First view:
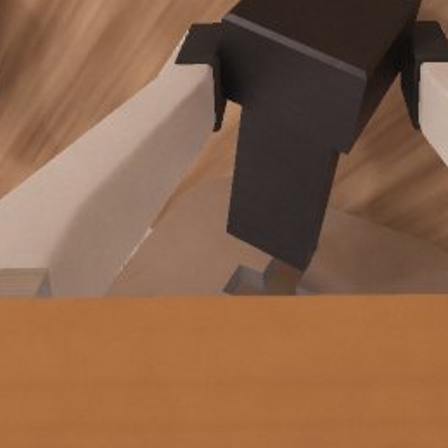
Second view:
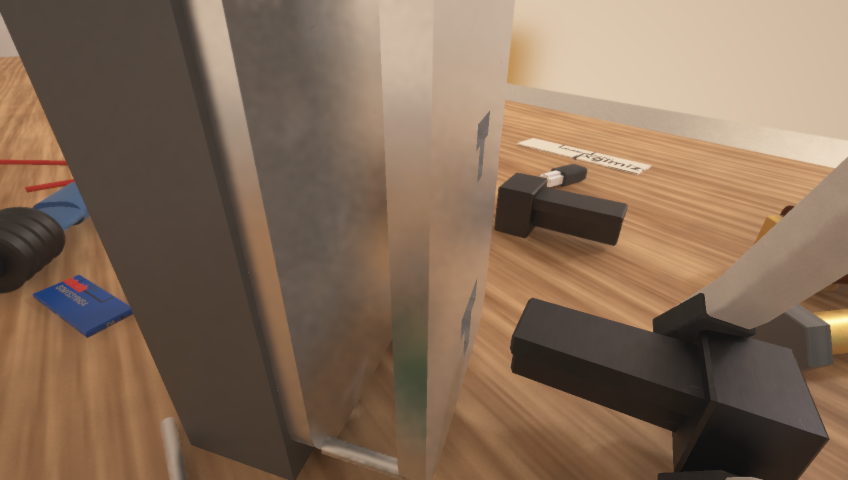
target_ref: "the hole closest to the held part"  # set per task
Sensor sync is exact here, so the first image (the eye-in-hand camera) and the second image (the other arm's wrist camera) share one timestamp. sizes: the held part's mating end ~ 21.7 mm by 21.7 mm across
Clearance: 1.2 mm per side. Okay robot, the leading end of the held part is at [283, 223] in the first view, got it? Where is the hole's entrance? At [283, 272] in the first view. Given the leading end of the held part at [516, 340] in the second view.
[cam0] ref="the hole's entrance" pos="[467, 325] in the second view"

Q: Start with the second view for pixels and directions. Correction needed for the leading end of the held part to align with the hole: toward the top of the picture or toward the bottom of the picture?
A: Up
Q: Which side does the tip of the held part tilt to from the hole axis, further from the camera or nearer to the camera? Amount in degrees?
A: Further, 7°
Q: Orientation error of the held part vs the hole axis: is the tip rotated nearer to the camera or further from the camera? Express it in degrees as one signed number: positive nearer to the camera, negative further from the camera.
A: -7
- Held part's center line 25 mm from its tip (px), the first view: [296, 159]
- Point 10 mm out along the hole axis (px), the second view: [497, 332]
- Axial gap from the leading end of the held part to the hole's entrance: 16.4 mm
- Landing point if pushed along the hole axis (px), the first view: [285, 264]
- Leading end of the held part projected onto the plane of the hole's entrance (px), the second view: [467, 329]
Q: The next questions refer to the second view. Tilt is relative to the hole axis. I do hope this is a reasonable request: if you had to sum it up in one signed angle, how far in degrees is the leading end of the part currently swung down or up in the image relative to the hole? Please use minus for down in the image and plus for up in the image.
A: +6°
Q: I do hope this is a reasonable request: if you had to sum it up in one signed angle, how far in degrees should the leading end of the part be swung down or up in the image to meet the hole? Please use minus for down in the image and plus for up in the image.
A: -6°
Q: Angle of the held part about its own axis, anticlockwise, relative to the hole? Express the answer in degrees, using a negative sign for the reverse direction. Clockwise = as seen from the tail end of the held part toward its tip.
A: -1
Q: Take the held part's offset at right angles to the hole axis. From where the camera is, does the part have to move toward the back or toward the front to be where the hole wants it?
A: front
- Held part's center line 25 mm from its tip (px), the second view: [596, 367]
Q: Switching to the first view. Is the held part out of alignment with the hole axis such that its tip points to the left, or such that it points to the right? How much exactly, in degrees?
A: Left, 8°
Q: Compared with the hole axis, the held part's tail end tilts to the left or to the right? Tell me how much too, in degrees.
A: Right, 8°
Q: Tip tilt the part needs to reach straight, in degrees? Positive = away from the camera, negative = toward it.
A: -4°
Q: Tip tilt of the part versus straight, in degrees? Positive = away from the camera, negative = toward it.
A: +4°
